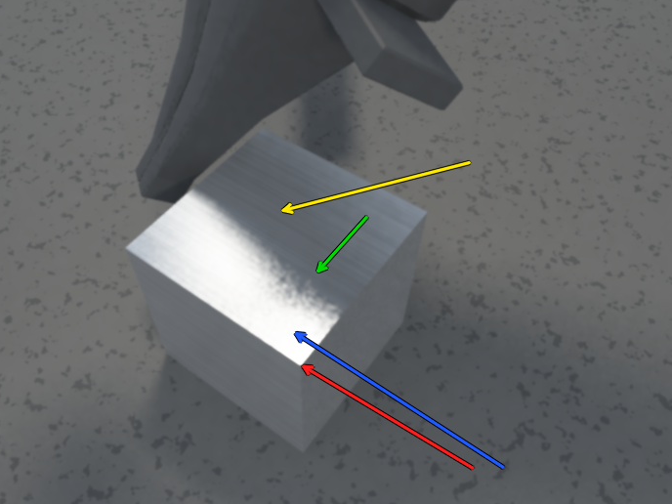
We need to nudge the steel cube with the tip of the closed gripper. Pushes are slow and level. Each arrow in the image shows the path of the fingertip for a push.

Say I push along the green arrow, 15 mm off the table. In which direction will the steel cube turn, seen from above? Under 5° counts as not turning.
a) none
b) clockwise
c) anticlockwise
a
